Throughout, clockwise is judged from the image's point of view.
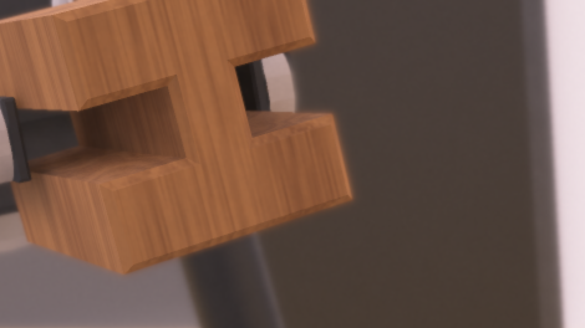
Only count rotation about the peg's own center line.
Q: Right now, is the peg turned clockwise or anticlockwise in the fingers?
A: Anticlockwise

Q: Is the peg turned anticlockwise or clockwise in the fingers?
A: Anticlockwise
